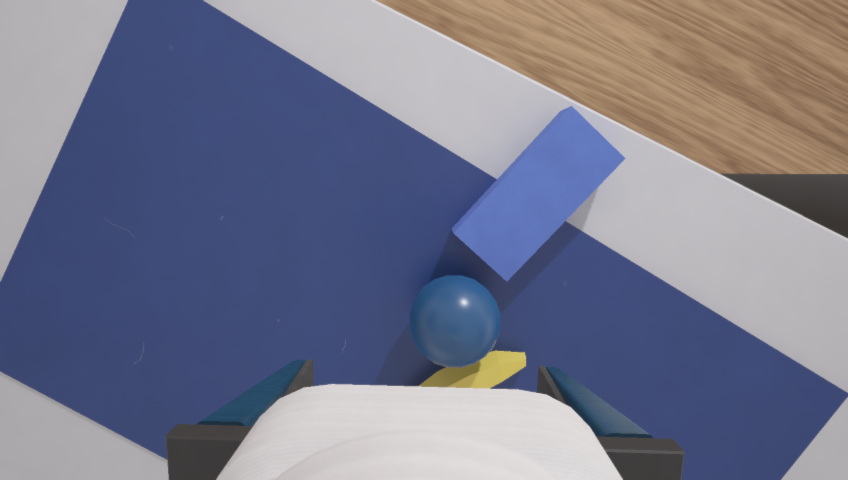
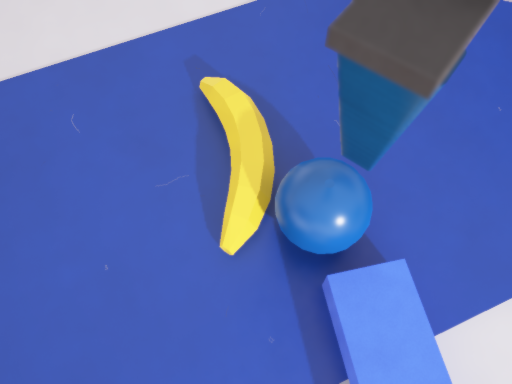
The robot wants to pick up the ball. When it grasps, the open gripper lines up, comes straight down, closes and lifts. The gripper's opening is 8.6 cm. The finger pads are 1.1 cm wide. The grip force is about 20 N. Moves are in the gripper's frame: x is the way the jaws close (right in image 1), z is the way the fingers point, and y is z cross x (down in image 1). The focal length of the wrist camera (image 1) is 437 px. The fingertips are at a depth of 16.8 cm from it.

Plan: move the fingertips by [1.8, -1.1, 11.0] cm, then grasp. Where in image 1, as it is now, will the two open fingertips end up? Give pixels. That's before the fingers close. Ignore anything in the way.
[388, 278] and [525, 281]

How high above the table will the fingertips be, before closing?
3.1 cm

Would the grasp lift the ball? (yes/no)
no

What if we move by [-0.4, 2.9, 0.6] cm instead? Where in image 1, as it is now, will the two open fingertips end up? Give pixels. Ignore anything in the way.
[308, 432] and [519, 439]

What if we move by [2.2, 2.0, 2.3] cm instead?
[378, 394] and [572, 400]
